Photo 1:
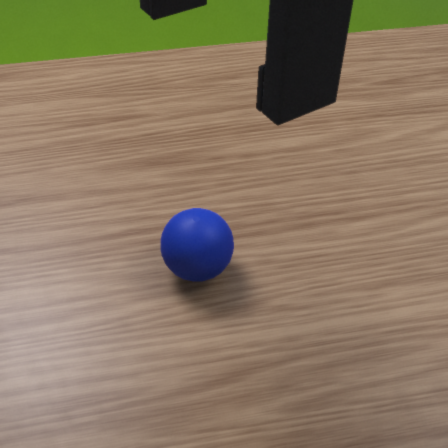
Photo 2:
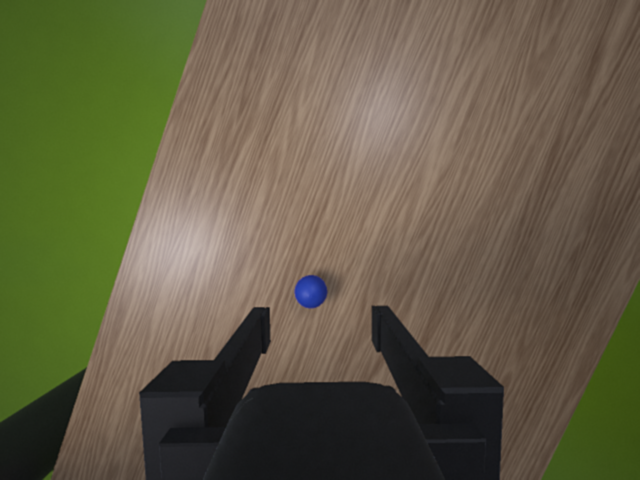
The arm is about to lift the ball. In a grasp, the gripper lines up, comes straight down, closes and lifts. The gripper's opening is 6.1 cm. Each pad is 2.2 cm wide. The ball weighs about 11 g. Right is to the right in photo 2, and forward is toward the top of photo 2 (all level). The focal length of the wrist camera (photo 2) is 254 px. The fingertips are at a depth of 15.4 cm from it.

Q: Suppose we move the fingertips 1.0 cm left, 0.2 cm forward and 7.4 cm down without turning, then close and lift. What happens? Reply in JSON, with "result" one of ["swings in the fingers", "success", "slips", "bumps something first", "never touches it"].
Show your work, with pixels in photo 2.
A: Open fingertips: (275, 288) and (343, 287)
Their height above the table: 3.9 cm
Way in: clear.
Between the pads: nothing. They close 0.7 cm short of it.
Answer: {"result": "never touches it"}

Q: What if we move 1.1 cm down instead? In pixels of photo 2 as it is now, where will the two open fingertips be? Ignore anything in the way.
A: (273, 317) and (367, 316)

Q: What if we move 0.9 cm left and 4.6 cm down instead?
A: (270, 300) and (348, 299)
